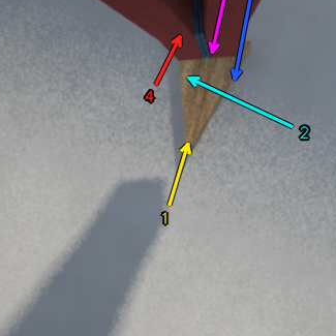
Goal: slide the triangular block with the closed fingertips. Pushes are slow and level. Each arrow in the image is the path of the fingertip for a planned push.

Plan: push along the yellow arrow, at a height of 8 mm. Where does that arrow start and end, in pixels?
From [169, 204] to [187, 143]

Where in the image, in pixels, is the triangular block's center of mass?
[206, 76]

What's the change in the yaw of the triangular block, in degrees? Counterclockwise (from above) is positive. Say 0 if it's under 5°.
0
